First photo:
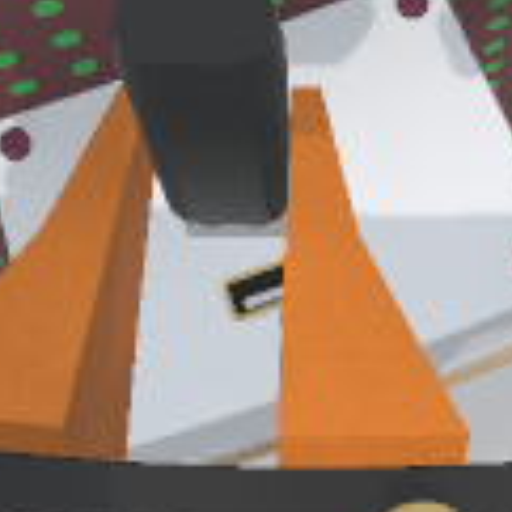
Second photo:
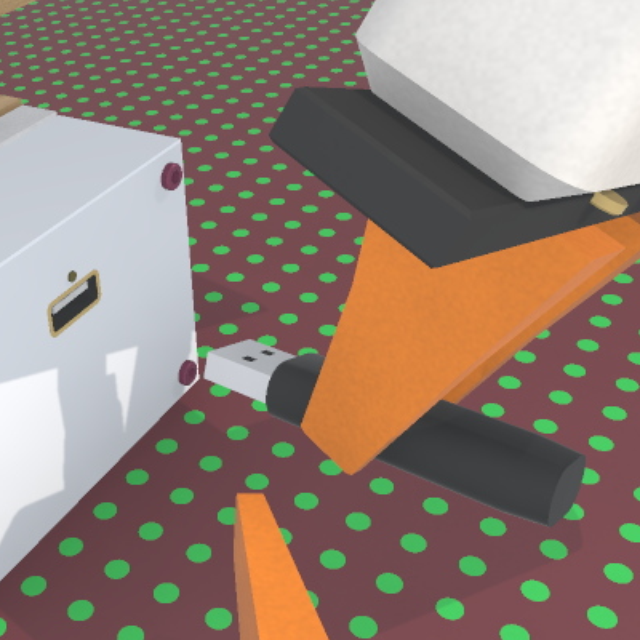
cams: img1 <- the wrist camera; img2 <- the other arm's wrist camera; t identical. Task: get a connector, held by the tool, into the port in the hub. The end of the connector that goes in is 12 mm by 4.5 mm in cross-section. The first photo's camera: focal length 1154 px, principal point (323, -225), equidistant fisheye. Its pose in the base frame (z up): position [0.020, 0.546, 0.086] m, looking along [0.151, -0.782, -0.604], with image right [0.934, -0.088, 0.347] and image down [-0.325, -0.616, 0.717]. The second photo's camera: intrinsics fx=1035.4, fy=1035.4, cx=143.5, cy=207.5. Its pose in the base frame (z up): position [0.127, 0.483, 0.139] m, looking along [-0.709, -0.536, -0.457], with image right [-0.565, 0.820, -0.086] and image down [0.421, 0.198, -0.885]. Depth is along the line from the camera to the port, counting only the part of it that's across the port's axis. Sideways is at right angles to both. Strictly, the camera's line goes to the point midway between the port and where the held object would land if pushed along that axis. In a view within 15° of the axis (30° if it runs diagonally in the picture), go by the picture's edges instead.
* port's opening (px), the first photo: (272, 286)
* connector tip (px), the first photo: (237, 220)
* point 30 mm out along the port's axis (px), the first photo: (241, 232)
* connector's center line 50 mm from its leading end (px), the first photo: (198, 40)
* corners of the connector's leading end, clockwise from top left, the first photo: (188, 202), (286, 204), (286, 238), (187, 236)
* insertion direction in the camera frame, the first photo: [0.09, 0.62, 0.78]
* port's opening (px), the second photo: (75, 302)
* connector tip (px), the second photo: (226, 357)
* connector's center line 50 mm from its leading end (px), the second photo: (537, 478)
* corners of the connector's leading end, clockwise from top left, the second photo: (206, 351), (249, 338), (245, 364), (202, 378)
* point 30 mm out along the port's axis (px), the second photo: (222, 349)
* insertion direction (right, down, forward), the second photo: [-0.82, -0.20, 0.54]
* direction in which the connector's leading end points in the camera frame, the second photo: [-0.76, -0.23, 0.60]
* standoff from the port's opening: 30.6 mm
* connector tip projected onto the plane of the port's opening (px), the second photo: (75, 309)
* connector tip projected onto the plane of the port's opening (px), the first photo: (269, 277)
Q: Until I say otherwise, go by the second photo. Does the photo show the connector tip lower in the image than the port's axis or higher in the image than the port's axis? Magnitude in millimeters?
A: lower, 1.1 mm
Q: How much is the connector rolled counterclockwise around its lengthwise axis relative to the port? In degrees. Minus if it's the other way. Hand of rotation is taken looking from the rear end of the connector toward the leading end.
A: -20
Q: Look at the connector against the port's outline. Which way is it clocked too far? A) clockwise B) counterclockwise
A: A
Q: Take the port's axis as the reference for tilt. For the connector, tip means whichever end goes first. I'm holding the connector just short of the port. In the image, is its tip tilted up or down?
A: Up
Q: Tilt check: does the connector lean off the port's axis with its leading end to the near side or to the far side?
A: far side
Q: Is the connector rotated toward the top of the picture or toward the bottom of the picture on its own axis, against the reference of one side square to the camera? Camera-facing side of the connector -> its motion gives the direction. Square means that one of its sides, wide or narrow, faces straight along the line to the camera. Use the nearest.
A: down
